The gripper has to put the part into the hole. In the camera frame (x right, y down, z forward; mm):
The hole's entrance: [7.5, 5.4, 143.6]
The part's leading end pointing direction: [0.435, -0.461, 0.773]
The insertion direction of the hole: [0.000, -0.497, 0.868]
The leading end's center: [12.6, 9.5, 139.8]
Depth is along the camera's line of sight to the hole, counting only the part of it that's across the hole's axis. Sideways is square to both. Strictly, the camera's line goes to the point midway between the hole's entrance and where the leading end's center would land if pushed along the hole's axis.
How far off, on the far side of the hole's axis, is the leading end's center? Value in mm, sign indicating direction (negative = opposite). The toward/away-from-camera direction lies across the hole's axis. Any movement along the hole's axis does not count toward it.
2.3
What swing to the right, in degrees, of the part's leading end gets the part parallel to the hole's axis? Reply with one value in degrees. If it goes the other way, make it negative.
-25.7
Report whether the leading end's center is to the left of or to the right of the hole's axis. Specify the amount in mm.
Right, 4.9 mm
